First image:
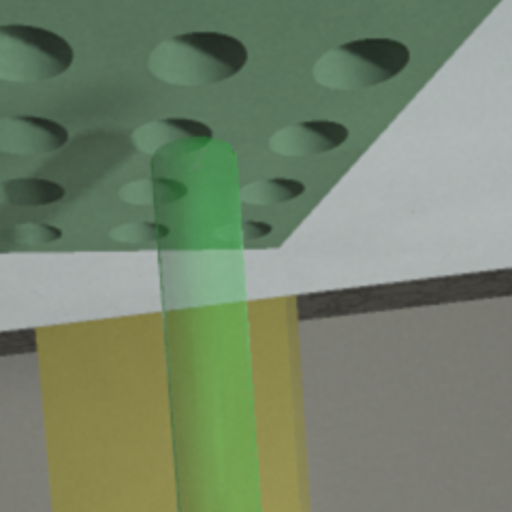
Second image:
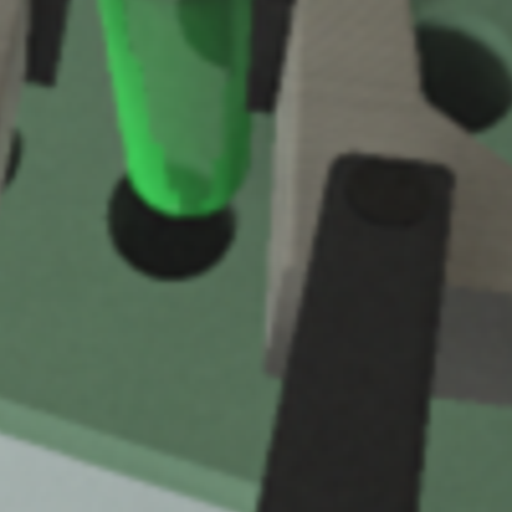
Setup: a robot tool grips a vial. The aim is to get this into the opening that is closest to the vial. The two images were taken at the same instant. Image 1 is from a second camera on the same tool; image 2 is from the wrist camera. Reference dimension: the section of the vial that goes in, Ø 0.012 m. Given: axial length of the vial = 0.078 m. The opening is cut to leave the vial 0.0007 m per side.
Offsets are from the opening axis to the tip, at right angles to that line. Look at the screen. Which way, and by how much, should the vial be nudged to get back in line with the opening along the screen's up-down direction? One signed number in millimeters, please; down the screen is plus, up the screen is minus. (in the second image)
+3 mm
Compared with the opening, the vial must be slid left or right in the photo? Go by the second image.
Left
